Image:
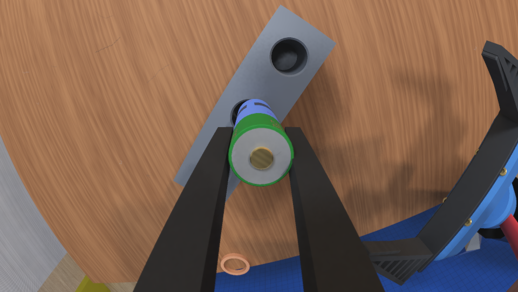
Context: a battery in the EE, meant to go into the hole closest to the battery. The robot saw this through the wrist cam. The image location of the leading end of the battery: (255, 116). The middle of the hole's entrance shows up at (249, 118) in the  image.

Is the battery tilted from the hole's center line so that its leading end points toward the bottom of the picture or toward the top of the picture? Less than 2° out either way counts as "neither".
Down
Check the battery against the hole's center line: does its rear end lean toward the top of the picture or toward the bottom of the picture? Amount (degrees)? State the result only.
Up, 4°
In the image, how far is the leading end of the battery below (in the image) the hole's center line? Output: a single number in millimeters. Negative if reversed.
-1.9
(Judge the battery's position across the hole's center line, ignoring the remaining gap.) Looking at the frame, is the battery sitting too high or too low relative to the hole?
Too high
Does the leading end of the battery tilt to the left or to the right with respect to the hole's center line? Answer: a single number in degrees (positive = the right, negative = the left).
-3
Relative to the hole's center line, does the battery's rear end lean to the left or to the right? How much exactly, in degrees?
Right, 3°
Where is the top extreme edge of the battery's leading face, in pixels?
(255, 98)
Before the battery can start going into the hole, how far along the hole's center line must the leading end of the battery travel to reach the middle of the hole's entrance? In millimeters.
Hard to tell from nearly end-on: roughly 0 to 8 mm. A look from the side would settle it.
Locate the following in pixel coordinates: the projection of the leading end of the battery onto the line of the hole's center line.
(248, 119)
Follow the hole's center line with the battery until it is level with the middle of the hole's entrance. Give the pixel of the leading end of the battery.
(255, 114)
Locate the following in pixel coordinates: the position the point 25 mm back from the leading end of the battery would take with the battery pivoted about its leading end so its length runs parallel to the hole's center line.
(253, 130)
